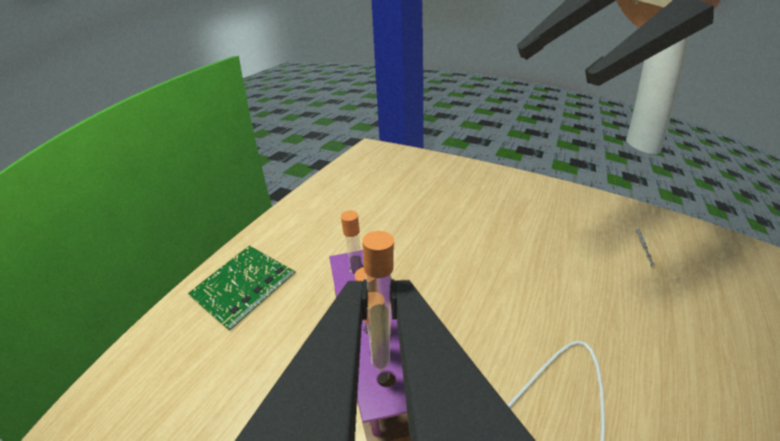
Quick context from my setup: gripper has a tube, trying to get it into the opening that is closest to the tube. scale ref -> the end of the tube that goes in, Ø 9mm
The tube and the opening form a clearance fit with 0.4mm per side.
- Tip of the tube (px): (380, 369)
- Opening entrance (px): (386, 378)
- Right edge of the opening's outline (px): (396, 377)
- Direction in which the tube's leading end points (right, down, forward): [-0.01, 0.83, 0.56]
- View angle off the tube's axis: 32.1°
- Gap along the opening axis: 13.3 mm
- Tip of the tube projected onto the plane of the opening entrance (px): (382, 381)

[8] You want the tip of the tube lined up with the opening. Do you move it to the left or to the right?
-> Right

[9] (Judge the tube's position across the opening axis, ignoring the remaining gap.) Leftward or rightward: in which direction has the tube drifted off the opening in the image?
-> Leftward

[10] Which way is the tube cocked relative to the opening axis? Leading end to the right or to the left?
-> Left

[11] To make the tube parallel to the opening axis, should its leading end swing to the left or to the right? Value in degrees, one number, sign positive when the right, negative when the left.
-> 3.2

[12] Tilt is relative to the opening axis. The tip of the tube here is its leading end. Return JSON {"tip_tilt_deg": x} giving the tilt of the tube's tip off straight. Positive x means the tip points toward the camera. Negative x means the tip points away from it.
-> {"tip_tilt_deg": 2.2}

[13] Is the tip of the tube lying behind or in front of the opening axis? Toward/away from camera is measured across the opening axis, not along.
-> In front
